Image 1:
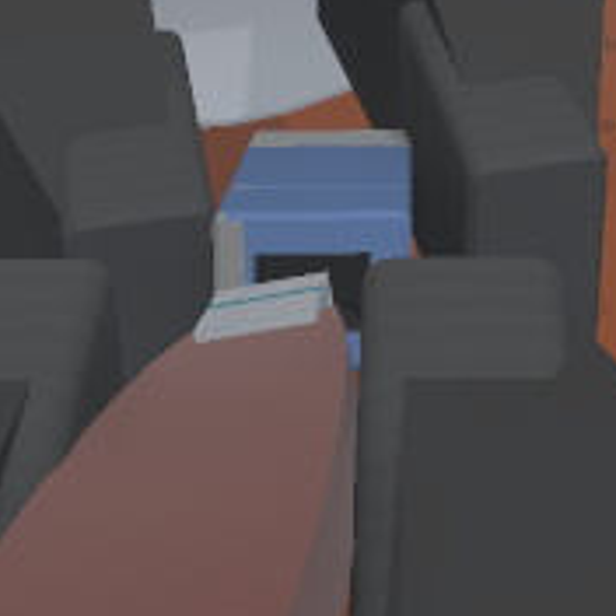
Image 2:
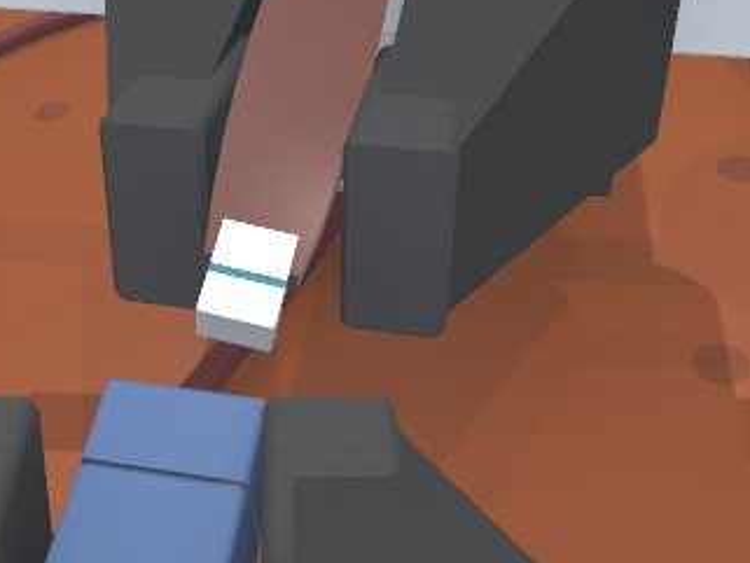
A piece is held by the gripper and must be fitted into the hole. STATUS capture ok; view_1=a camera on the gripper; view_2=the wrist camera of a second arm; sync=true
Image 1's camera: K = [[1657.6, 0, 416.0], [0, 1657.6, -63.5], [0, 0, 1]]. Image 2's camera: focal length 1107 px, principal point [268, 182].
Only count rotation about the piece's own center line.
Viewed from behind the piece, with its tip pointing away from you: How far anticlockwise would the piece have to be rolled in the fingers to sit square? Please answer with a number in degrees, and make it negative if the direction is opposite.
-10
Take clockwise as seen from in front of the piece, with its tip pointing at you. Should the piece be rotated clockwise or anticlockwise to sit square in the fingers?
Anticlockwise
